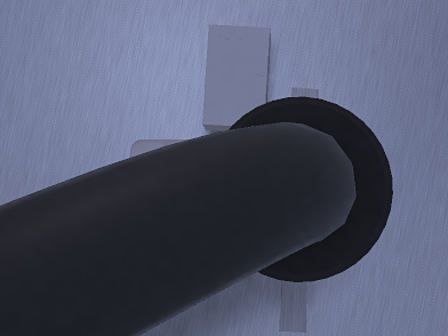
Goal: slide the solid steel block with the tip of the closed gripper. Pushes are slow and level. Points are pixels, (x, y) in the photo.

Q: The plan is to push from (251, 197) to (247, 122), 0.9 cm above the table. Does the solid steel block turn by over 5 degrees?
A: No.
